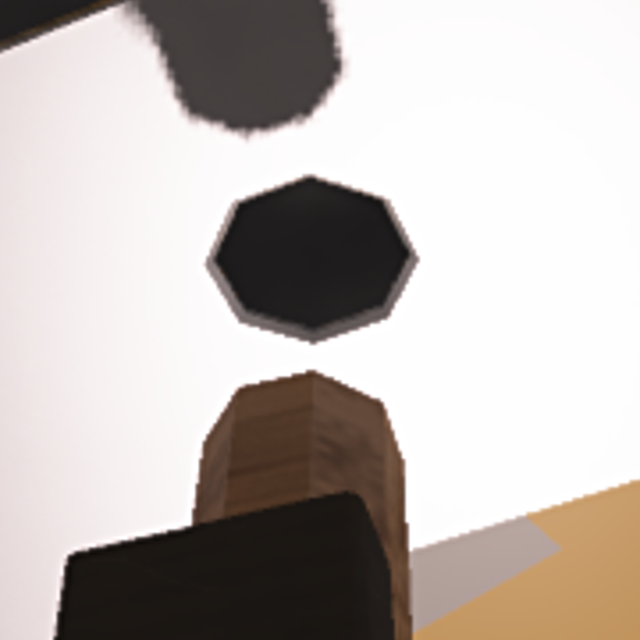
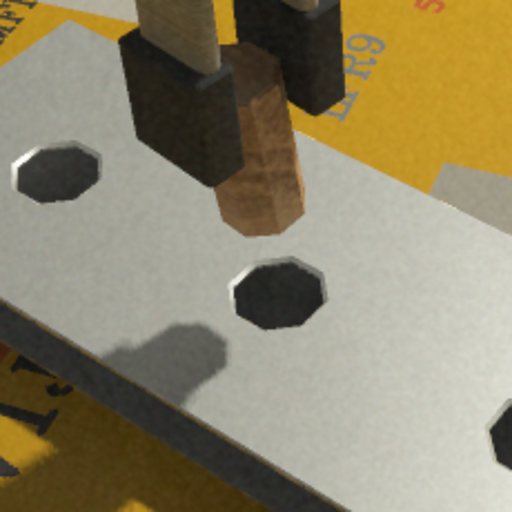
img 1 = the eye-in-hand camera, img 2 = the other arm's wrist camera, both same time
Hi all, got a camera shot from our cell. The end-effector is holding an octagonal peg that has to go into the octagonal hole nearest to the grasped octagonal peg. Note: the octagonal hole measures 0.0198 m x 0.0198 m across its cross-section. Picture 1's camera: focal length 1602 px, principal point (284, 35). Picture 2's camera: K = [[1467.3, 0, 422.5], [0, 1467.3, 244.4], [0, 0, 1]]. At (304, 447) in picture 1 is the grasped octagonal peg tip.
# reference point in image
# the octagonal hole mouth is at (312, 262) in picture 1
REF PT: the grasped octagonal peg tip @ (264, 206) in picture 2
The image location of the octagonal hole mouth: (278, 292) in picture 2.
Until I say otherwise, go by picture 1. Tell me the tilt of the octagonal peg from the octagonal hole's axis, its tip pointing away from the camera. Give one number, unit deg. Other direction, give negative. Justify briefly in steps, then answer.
Tip at (304, 447)
10 mm back along its center line: (300, 522)
If it were straight, that would be at (305, 531)
The difference has a component of 8.4 px toward the camera
At about 8.21 px/mm, that's 8.4 / 8.21 = 1.0 mm
Its tail end leans asin(1.0 / 10) = 6° that way, so its tip points away from the camera
So: 6
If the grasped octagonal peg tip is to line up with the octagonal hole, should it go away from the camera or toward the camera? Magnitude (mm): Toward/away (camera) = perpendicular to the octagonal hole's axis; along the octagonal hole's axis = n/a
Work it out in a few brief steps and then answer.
Picture 1: tip at (304, 447), octagonal hole at (312, 262)
Picture 2: tip at (264, 206), octagonal hole at (278, 292)
Let g be the gap along the axis, d the offset away from picture 1's camera, and s the offset to the right in picture 1
s ≈ -1.1 mm
In picture 1 it looks 16.8 mm out along the axis: 0.62 g + 0.78 d = 16.8
In picture 2 it looks -0.9 mm across the axis (right is positive): 0.92 d - 0.39 s = -0.9
Solving: g = 28.9 mm, d = -1.4 mm
So: 1.4 mm away
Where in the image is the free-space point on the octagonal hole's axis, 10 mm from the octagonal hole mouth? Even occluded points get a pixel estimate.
(313, 323)
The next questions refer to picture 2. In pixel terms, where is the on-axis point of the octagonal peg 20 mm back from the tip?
(249, 141)
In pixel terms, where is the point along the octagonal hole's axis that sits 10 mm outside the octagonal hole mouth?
(274, 262)
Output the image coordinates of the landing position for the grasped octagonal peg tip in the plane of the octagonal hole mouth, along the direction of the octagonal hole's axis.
(274, 298)
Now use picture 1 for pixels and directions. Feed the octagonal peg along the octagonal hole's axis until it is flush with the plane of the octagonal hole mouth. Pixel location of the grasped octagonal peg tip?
(301, 251)
